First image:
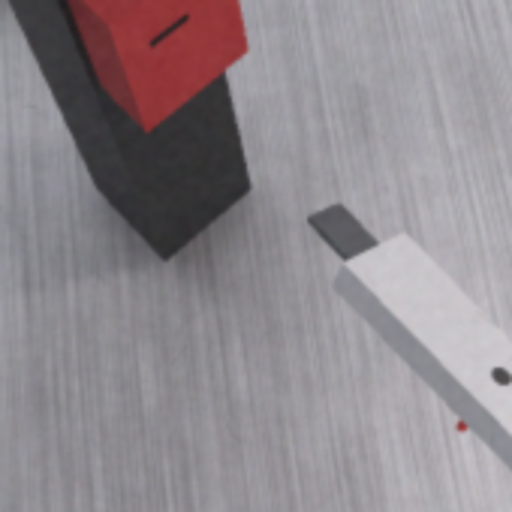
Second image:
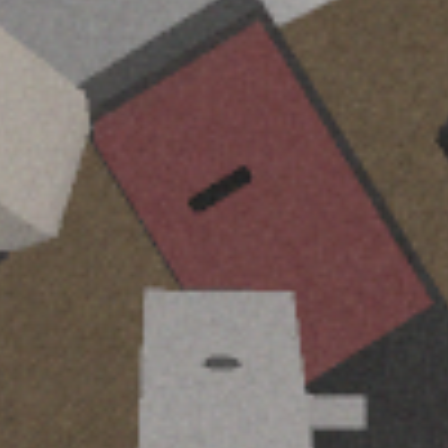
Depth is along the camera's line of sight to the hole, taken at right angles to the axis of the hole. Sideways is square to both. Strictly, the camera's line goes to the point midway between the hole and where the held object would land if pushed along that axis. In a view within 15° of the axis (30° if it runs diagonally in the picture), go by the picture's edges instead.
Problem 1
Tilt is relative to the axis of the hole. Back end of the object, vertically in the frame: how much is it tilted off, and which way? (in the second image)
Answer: 2°, up

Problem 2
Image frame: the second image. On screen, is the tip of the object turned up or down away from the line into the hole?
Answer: down

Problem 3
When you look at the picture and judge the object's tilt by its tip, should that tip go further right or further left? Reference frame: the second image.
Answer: The tip should go further left.

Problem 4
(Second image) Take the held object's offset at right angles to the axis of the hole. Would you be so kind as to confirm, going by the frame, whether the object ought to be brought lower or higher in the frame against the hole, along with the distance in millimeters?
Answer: Higher, 2 mm

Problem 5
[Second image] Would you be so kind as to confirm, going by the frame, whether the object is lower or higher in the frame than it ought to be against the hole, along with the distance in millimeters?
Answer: Lower, 2 mm

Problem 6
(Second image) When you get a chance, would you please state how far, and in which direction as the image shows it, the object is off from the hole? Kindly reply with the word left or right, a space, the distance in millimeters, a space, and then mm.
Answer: left 3 mm

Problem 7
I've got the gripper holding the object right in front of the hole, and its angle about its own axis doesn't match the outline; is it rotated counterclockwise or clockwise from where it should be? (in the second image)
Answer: It's rotated 32° clockwise from where it should be.

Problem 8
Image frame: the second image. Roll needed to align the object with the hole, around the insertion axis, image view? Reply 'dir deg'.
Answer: ccw 32
